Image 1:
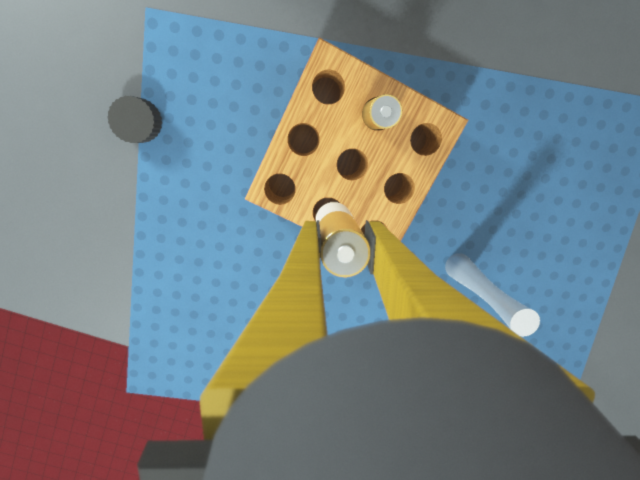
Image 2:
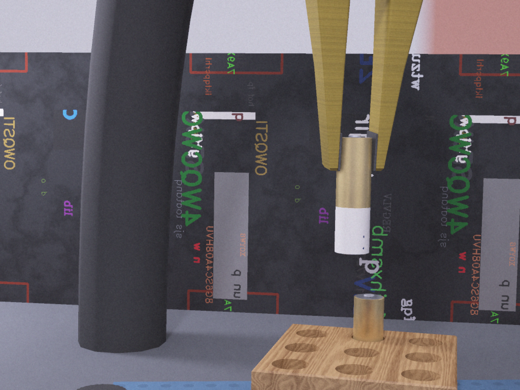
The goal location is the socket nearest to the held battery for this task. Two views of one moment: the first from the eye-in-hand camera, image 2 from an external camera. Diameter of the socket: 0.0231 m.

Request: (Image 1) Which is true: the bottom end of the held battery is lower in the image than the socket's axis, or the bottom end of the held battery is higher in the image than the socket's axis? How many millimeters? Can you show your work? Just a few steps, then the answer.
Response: Tip at (333, 220), socket at (327, 212)
Gap along the axis ≈ 70.3 mm
Pushed straight in, it lands at (327, 201)
Its miss has a component of 11.3 px up in the image
Scale that way ≈ 1.33 px/mm
Offset = 11.3 / 1.33 = 8.5 mm
Answer: 8.5 mm higher
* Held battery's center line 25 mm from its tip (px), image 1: (337, 229)
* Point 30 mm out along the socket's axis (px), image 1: (330, 220)
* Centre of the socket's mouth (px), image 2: (354, 369)
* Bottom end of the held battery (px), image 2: (351, 252)
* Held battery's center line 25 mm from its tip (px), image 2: (352, 211)
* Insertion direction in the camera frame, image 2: [-0.02, 1.00, 0.08]
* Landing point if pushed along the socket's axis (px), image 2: (348, 365)
